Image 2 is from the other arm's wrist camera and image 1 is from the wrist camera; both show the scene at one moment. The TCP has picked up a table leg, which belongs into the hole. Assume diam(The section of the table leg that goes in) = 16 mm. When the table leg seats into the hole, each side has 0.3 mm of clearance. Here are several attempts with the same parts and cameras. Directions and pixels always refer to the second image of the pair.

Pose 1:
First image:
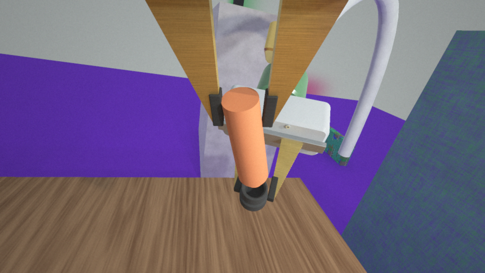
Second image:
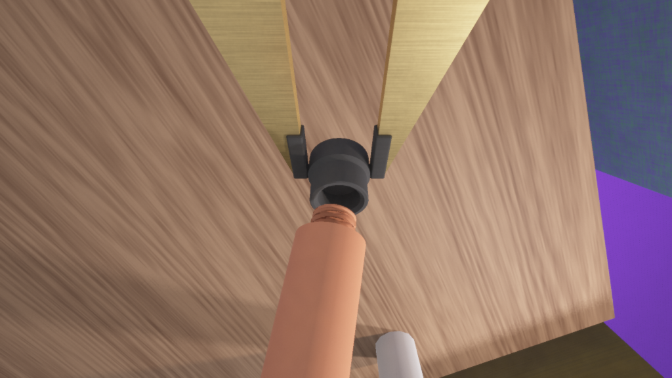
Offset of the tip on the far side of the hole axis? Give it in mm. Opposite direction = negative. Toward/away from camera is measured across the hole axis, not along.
-2.6
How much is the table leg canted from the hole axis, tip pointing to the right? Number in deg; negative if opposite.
+8

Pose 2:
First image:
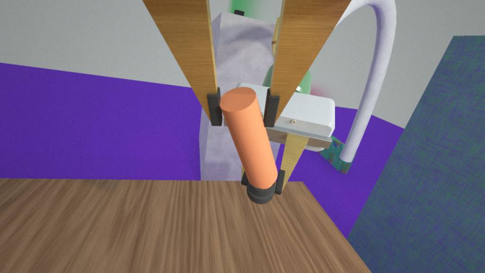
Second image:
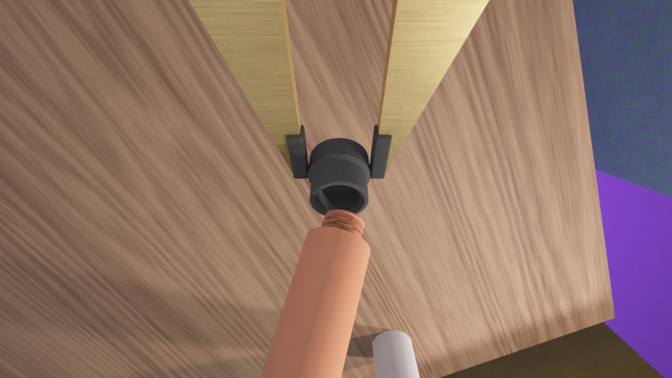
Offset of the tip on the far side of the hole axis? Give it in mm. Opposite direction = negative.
+4.5
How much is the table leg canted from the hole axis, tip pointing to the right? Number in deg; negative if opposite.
+14

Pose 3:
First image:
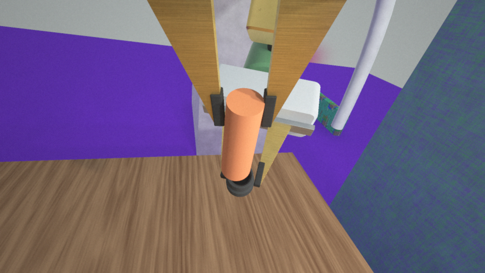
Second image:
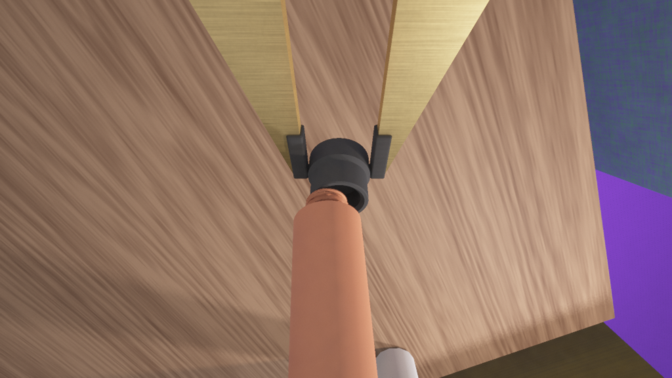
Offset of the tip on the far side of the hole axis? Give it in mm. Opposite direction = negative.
-0.7
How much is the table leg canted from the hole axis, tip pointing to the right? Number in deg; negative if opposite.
-3

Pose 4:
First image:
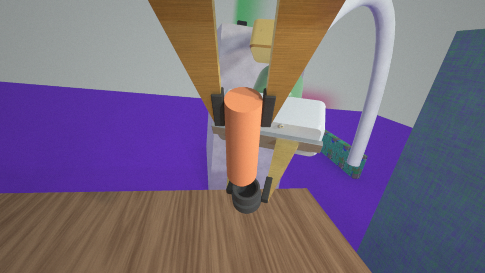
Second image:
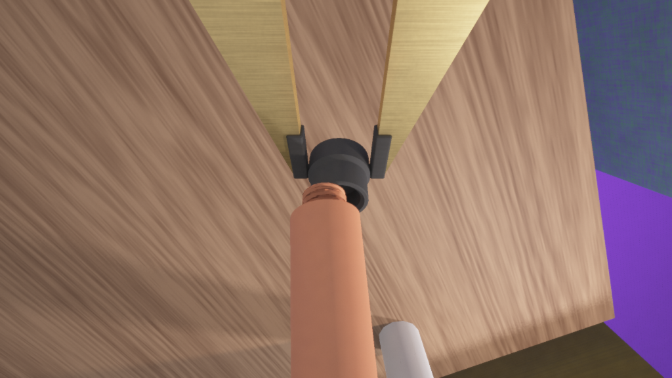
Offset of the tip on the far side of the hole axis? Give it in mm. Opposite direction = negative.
-5.7
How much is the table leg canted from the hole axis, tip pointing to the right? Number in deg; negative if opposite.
-5

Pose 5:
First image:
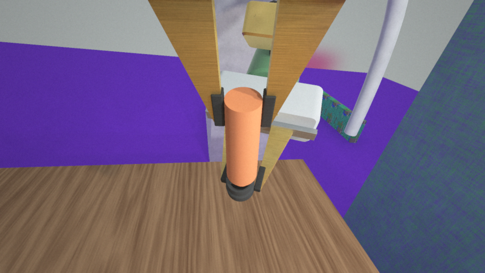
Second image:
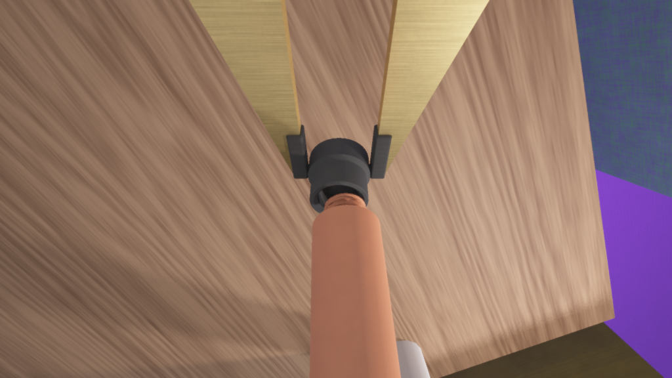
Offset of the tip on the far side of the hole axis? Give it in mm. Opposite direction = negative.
-0.2
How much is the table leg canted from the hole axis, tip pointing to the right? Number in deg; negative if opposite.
-2
